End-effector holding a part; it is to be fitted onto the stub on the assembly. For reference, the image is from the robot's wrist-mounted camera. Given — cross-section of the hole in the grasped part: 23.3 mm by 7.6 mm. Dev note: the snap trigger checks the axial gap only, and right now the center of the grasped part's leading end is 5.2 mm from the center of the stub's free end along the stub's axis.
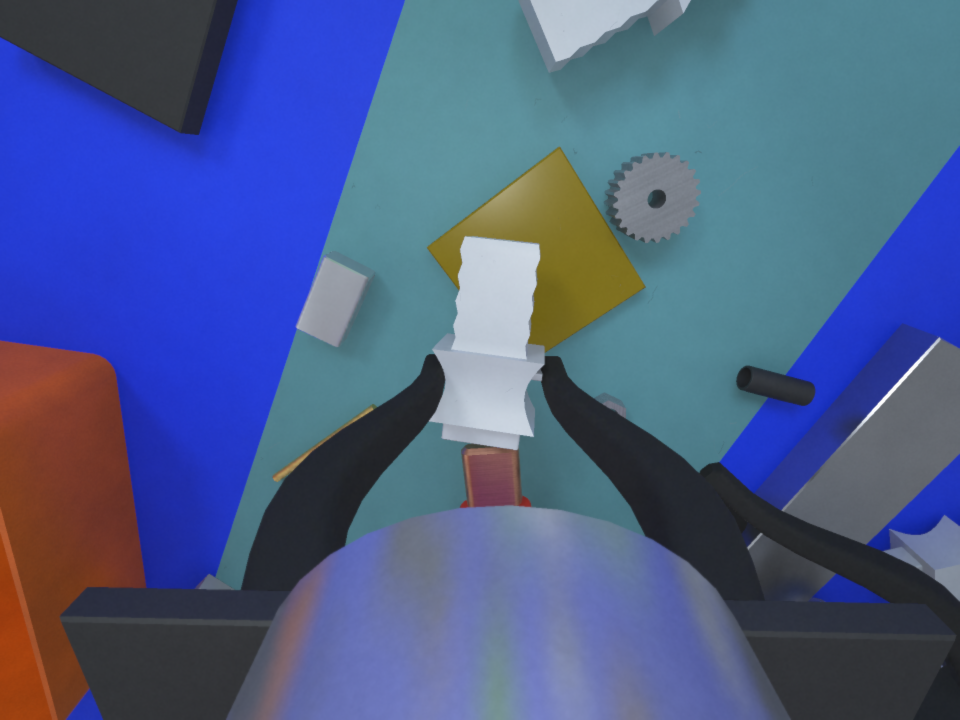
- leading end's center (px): [481, 437]
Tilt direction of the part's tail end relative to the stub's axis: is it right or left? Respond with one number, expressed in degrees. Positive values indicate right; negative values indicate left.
+11
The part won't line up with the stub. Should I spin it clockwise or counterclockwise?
Spin it 6° counterclockwise.
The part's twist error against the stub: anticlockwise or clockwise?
The twist error is clockwise.
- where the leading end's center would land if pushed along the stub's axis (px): [482, 449]
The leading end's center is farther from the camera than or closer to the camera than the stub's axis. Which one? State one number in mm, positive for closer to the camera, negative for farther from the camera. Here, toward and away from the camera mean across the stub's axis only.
+2.7
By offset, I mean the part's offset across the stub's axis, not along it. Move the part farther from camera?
Yes
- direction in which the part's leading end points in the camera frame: [-0.10, 0.96, 0.26]
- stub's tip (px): [489, 444]
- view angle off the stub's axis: 58°
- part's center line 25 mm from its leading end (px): [488, 375]
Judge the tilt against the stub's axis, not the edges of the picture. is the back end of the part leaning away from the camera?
yes
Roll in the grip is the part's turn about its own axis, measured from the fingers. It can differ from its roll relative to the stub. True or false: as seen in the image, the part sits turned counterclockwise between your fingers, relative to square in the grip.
False
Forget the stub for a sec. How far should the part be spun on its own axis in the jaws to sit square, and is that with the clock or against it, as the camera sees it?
6 degrees against the clock
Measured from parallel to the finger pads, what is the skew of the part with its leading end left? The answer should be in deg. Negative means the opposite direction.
+5
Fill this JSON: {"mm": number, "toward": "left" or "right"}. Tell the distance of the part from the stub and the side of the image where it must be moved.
{"mm": 2.8, "toward": "right"}
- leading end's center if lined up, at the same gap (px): [488, 433]
